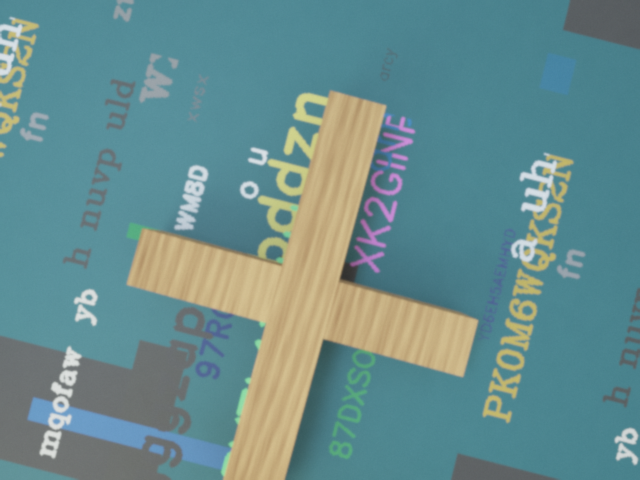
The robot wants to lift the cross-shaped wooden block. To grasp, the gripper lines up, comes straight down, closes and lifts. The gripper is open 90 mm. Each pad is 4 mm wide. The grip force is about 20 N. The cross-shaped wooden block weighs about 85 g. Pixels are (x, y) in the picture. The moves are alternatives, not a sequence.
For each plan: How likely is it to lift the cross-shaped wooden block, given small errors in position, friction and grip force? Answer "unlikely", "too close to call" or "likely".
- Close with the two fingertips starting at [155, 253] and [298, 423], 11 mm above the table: unlikely
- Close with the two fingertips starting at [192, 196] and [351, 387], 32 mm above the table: unlikely
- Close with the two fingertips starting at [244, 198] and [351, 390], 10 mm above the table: likely
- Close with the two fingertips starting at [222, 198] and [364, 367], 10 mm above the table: likely
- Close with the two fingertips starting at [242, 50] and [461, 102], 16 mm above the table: unlikely
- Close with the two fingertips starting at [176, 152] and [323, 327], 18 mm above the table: unlikely
